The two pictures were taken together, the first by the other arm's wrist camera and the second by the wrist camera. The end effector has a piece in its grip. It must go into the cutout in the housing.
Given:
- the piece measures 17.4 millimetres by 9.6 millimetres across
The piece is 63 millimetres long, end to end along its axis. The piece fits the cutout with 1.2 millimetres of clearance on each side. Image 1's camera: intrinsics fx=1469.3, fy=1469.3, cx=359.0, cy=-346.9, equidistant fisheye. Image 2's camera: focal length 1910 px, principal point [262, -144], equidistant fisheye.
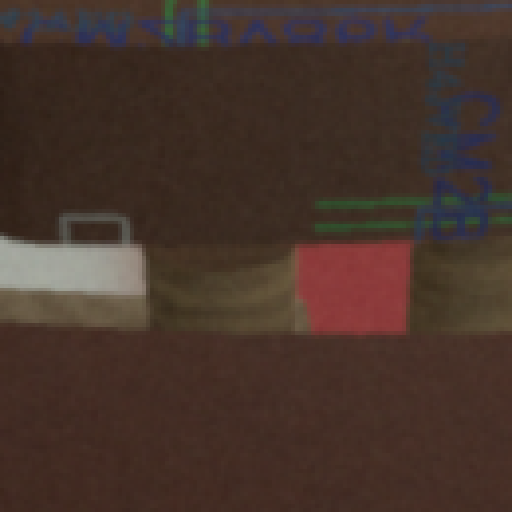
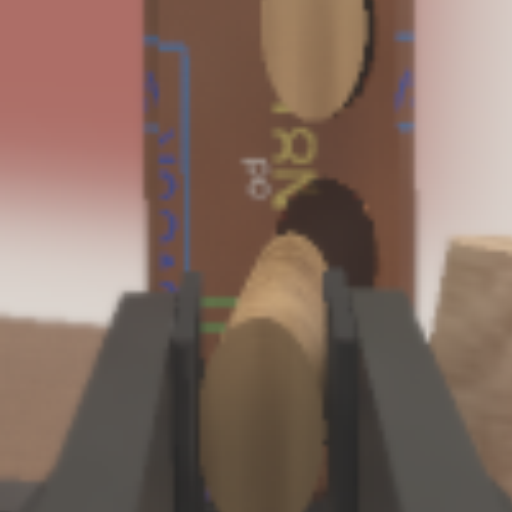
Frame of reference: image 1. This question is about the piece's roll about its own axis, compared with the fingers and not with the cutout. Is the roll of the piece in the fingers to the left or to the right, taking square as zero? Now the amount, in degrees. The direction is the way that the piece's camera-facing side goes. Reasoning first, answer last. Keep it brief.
Across its leading end, its midline runs from [143, 242] to [295, 241]
Square in the fingers, that would run from [143, 242] to [295, 241]
So it's rolled about 0°
Answer: 0°

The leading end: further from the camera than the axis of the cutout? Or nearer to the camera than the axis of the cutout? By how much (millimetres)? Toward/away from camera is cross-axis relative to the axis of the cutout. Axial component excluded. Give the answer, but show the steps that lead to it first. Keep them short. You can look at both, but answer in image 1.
Leading end at [219, 242], cutout at [249, 129]
Gap along the axis ≈ 13.8 mm
Pushed straight in, it lands at [216, 149]
Its miss has a component of 19.8 px nearer to the camera
Scale that way ≈ 5.74 px/mm
Offset = 19.8 / 5.74 = 3.4 mm
Answer: nearer, 3.4 mm

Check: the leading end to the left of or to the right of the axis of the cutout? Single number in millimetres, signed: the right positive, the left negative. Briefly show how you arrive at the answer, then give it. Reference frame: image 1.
Leading end at [219, 242], cutout at [249, 129]
Gap along the axis ≈ 13.8 mm
Pushed straight in, it lands at [216, 149]
Its miss has a component of 33.2 px to the left
Scale that way ≈ 9.31 px/mm
Offset = 33.2 / 9.31 = 3.6 mm
Answer: -3.6

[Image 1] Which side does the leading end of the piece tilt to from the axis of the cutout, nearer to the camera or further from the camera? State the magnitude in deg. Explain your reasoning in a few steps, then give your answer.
Leading end at [219, 242]
10 mm back along its center line: [221, 304]
If it were straight, that would be at [221, 304]
The difference has a component of 0.1 px further from the camera
At about 5.96 px/mm, that's 0.1 / 5.96 = 0.0 mm
Its rear end leans asin(0.0 / 10) = 0° that way
Answer: 0°

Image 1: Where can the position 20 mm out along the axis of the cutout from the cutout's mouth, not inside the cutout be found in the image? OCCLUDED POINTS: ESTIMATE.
[251, 260]

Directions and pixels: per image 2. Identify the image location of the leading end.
[291, 313]

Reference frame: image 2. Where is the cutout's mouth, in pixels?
[325, 265]

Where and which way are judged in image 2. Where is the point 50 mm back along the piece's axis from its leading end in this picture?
[268, 398]

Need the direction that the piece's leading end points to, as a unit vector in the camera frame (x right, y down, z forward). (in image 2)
[0.05, 0.10, 0.99]

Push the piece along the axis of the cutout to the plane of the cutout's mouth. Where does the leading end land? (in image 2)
[295, 296]

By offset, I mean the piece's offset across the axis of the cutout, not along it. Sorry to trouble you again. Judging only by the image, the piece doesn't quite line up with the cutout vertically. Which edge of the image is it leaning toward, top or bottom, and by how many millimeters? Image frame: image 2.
Bottom, 3.6 mm
